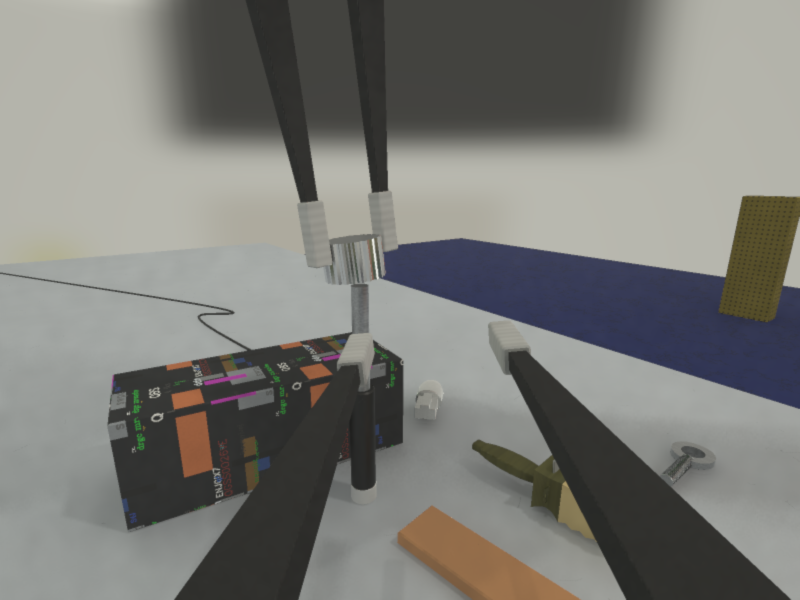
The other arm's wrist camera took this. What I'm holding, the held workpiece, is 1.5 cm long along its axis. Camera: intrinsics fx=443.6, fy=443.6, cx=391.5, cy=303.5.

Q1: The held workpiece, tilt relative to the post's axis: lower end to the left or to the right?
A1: right
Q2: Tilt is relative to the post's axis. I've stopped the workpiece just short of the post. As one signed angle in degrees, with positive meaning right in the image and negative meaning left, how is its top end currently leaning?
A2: -6.5°
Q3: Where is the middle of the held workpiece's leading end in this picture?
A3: (355, 277)
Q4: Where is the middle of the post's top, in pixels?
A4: (359, 285)
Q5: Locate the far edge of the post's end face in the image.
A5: (359, 283)
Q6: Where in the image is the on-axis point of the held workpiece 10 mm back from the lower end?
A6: (352, 251)
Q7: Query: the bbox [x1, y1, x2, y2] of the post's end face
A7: [350, 283, 368, 287]
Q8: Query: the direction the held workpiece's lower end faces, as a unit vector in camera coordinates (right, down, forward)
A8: [0.11, 0.96, 0.27]
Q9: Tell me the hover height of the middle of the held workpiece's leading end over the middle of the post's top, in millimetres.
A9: 3.0
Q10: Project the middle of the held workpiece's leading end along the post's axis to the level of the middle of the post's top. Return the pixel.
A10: (355, 284)
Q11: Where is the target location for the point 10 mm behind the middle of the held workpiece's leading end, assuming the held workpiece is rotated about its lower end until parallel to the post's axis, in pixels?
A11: (355, 251)
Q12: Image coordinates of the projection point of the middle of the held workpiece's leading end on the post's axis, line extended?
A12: (359, 277)
